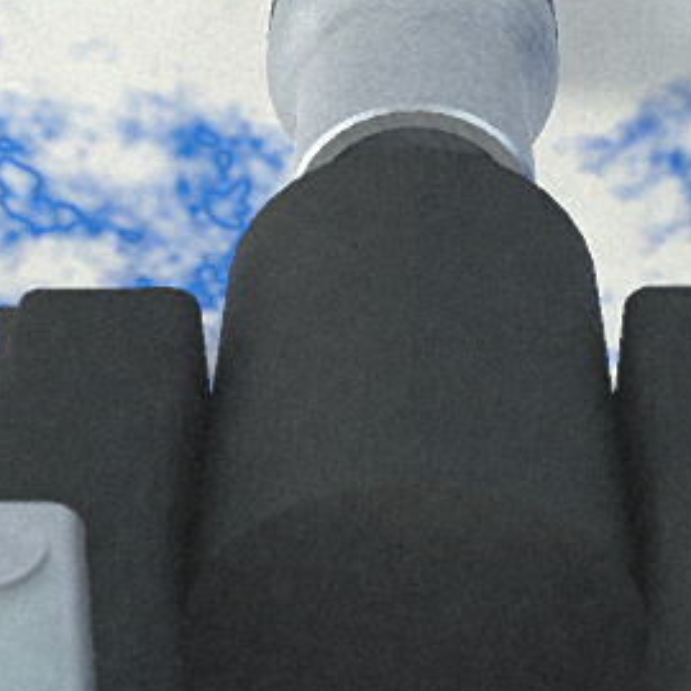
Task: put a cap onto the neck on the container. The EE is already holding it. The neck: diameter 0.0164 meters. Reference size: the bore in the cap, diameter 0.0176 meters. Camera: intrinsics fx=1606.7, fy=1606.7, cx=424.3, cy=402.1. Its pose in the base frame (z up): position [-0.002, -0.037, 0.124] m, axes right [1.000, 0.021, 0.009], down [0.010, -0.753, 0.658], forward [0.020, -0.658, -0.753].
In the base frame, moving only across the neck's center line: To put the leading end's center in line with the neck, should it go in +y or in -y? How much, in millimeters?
-y, 1.6 mm
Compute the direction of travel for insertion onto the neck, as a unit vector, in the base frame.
[0.00, 0.00, -1.00]
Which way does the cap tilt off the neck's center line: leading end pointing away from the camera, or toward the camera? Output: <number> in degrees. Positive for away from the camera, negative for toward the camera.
0
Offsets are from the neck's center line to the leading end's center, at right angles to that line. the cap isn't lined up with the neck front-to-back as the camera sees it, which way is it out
forward, toward the camera
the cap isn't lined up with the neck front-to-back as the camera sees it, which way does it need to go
back, away from the camera
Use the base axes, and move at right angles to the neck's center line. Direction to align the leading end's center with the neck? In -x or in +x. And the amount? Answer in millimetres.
+x, 0.2 mm
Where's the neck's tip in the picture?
(413, 215)
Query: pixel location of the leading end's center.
(412, 302)
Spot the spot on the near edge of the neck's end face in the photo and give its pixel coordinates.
(413, 106)
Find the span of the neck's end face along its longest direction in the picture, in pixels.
250 px
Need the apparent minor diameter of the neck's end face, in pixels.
207 px
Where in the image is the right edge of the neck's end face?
(538, 214)
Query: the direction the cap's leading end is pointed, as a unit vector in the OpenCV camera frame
[-0.01, -0.66, 0.75]
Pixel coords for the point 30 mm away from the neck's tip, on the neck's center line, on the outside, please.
(416, 548)
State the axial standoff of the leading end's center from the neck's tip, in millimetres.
11.4 mm
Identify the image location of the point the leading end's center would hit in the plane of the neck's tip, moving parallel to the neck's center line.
(411, 194)
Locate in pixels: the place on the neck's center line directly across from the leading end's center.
(414, 323)
